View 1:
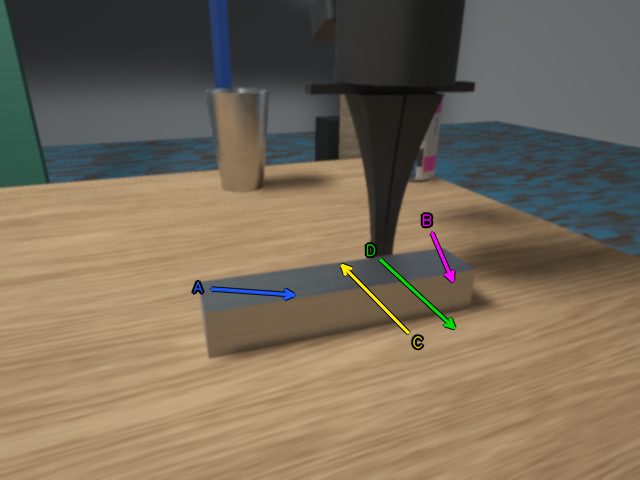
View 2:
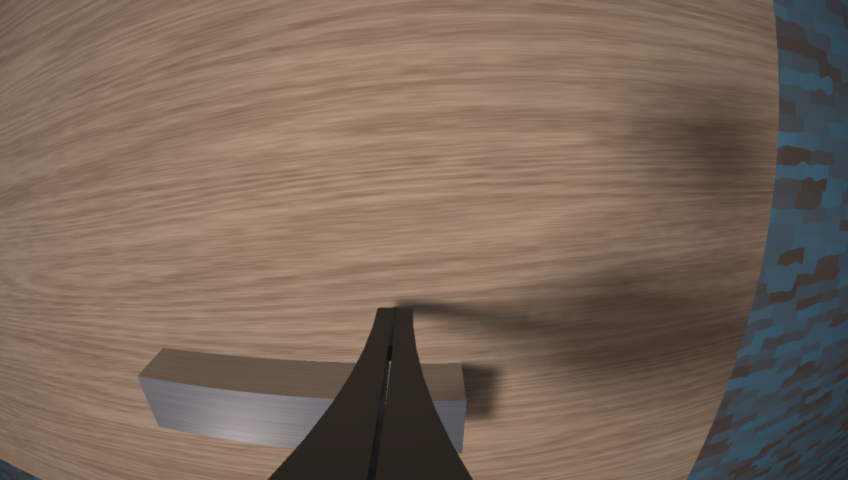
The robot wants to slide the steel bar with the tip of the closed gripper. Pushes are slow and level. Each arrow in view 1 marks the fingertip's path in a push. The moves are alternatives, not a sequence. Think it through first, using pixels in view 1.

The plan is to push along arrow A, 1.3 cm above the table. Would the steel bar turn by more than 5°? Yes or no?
Center of mass: (341, 296)
Path: (212, 288) to (293, 294)
Looking along the push, its line passes 0.2 cm right of the center of mass.
The fingertip meets that side 64° from head-on, so it slides along it, and the force ends up right of the center of mass.
That turns it counterclockwise.
Answer: Yes

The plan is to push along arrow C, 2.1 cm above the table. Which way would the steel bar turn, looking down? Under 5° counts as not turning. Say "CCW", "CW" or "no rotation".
Center of mass: (341, 296)
Path: (407, 332) to (342, 265)
Looking along the push, its line passes 1.0 cm right of the center of mass.
Pushing on the right turns it counterclockwise.
Answer: CCW
